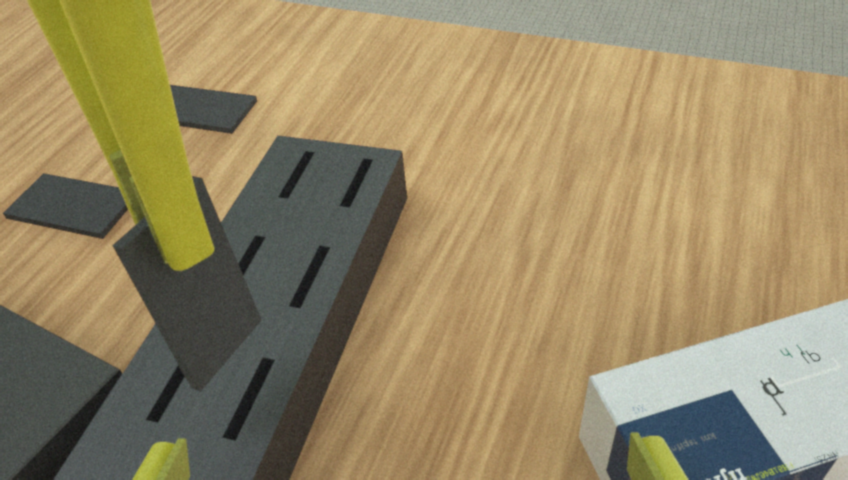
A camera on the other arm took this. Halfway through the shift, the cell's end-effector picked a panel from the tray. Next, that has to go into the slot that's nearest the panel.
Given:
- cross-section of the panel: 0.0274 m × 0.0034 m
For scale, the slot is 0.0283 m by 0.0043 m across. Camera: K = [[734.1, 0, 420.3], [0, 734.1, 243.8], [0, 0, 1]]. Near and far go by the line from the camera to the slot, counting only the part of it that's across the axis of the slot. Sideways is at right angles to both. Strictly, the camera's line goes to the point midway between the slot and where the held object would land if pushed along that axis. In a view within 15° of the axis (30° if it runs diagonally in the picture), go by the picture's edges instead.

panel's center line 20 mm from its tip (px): [203, 302]

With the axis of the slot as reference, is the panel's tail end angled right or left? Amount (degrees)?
left, 2°

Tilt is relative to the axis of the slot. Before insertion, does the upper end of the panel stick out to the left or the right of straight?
left
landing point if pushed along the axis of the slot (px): [245, 392]
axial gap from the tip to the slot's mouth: 20 mm

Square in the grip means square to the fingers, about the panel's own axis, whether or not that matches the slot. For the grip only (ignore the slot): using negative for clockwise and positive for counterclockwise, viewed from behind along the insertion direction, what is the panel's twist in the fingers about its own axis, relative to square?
23°

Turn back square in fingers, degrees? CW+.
+23°
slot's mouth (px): [249, 397]

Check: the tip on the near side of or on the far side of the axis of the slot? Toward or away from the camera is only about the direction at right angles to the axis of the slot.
far side

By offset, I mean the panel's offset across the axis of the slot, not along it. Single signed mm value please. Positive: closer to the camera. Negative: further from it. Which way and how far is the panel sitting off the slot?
-2

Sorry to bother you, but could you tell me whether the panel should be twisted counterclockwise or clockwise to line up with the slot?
Counterclockwise

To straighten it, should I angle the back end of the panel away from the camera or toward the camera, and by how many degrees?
Toward the camera, 7 degrees

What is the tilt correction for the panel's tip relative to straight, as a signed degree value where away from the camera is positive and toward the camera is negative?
+7°
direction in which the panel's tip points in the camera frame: [0.15, 0.76, 0.64]
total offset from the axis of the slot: 2 mm
